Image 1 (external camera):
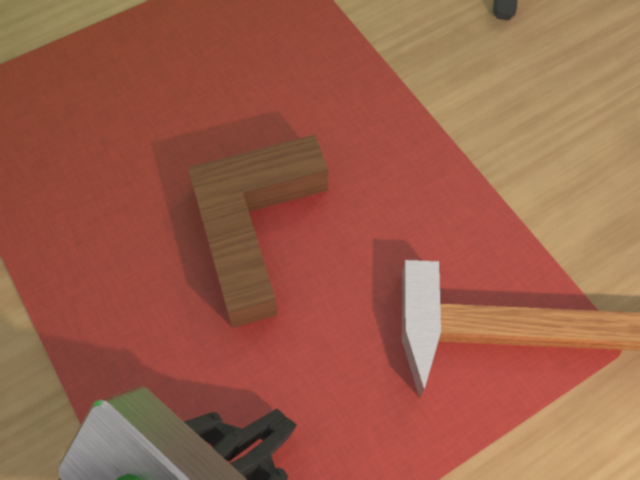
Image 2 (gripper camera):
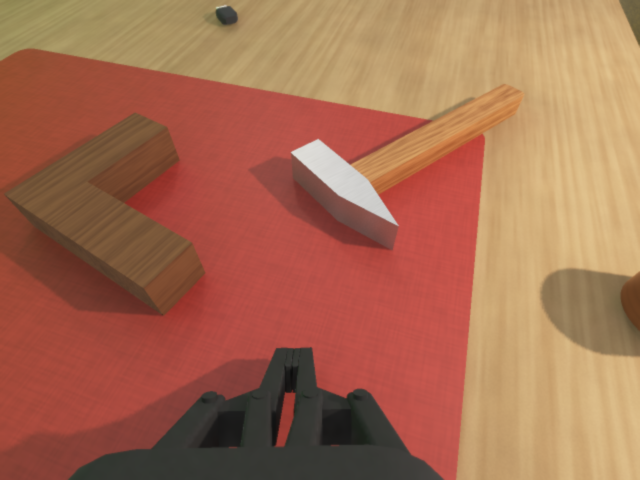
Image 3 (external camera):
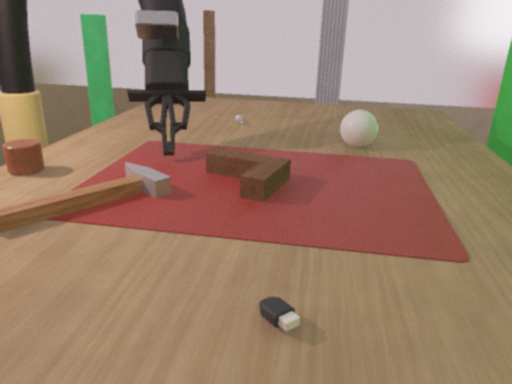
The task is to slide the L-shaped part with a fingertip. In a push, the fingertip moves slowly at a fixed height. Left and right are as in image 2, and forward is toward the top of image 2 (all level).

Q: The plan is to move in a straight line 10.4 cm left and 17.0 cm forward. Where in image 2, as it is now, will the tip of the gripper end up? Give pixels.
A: (155, 120)

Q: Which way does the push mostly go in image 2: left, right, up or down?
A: up

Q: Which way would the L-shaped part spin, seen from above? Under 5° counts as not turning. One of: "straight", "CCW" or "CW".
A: CCW

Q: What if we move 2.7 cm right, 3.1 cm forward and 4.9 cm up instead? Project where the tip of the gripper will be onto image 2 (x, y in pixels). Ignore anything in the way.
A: (362, 230)

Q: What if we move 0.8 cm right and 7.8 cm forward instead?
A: (315, 220)
